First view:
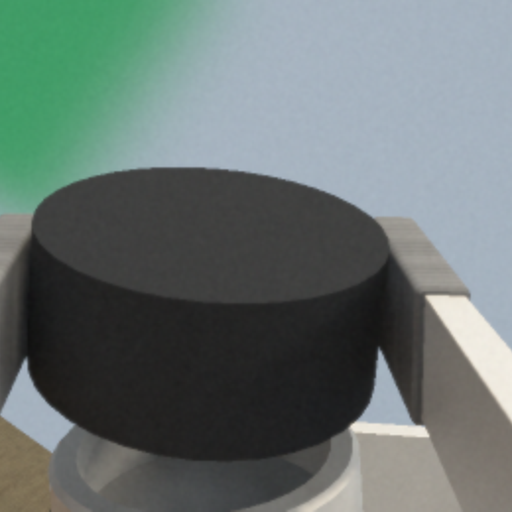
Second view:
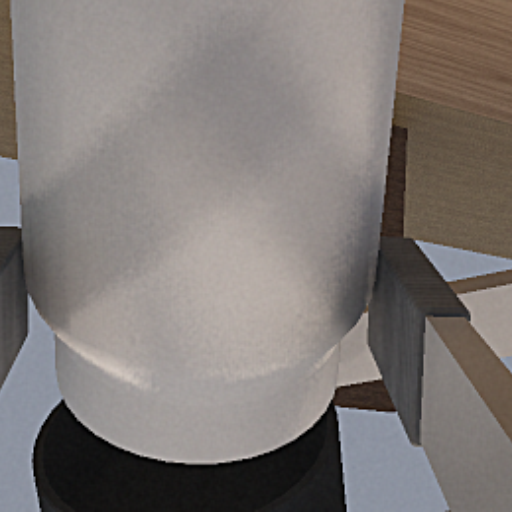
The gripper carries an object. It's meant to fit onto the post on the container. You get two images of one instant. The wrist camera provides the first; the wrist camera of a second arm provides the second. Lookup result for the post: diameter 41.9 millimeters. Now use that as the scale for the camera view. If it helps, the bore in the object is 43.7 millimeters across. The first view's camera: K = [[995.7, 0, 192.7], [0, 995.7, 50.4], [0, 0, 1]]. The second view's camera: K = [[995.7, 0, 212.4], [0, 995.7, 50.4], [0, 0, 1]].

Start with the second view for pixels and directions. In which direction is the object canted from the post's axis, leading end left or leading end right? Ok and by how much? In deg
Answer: 8 deg left
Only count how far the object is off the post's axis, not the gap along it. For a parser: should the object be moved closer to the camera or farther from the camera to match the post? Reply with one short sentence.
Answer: It should be moved farther from the camera.
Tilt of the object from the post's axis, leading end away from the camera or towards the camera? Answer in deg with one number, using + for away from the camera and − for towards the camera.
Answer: +6
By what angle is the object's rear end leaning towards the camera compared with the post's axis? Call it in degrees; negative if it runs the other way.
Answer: +6
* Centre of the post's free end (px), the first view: [203, 444]
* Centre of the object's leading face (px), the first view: [200, 358]
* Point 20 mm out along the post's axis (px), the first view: [193, 301]
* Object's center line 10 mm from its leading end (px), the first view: [205, 290]
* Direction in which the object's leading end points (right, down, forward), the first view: [-0.07, 0.98, 0.20]
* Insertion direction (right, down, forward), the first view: [0.07, 0.99, 0.09]
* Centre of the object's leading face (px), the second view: [184, 427]
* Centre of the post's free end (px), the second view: [197, 363]
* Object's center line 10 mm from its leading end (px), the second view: [192, 482]
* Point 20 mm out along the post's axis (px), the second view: [194, 467]
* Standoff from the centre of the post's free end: 11 mm
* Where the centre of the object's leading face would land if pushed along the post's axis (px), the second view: [186, 367]
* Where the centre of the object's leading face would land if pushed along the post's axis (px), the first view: [206, 437]
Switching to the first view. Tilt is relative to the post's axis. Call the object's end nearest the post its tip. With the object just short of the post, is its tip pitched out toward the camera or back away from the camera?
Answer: Back away from the camera
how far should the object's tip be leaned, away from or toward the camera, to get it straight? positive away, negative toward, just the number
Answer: -6°
